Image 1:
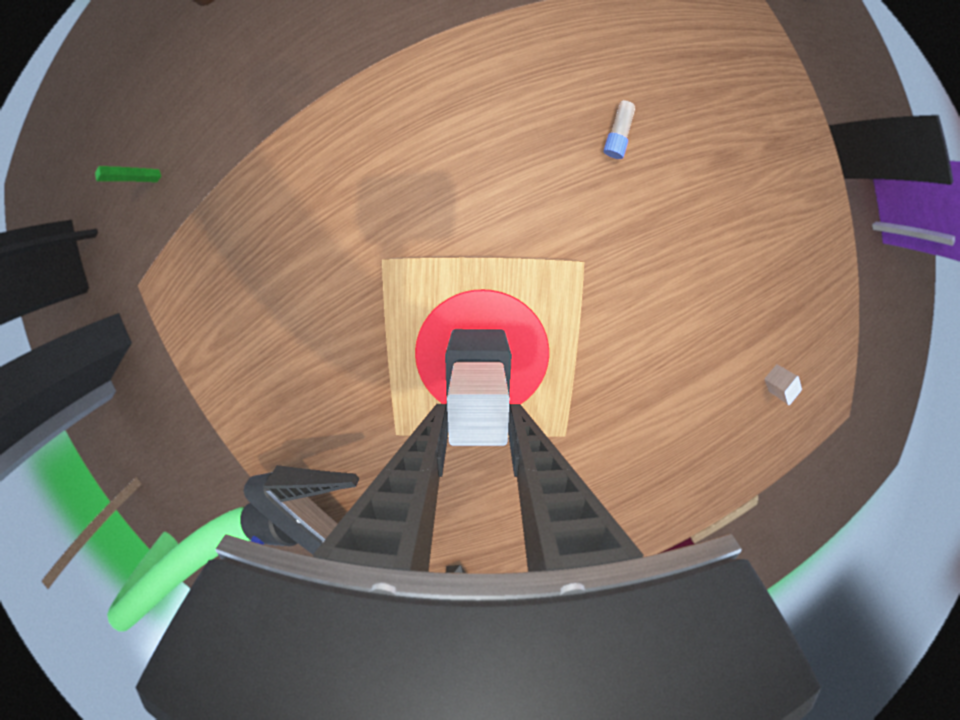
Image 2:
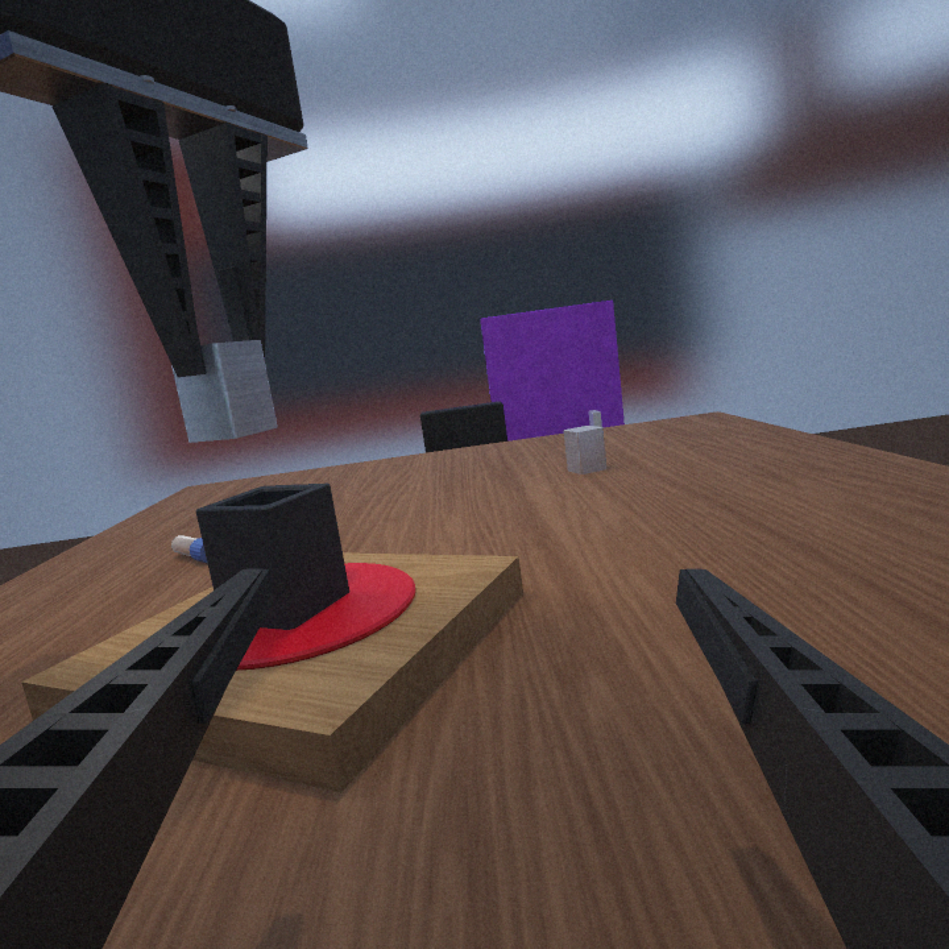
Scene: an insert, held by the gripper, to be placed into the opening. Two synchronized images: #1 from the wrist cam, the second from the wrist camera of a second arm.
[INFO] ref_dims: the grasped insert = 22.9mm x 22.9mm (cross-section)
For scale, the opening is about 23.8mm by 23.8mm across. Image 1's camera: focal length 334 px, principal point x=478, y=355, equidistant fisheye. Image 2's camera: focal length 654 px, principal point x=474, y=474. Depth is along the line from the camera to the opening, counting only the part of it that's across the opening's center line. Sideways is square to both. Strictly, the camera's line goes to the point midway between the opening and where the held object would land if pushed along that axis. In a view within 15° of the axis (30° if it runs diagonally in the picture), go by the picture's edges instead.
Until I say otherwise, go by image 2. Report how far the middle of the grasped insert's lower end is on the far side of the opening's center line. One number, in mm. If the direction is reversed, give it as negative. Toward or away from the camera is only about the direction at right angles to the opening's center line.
6.0
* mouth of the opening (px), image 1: x=478, y=381
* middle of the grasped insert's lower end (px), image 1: x=478, y=385
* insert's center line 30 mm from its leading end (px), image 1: x=478, y=418
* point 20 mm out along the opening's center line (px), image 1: x=478, y=398
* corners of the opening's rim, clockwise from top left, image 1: x=455, y=360, x=500, y=361, x=499, y=401, x=456, y=400
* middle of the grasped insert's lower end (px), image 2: x=234, y=434
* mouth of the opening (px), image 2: x=264, y=496
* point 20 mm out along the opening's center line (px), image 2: x=253, y=442
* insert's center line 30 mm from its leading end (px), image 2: x=216, y=352
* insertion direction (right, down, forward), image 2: [0.14, 0.97, 0.19]
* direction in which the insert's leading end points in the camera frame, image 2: [0.14, 0.97, 0.19]
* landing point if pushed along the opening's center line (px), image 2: x=247, y=496
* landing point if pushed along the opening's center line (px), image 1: x=478, y=366
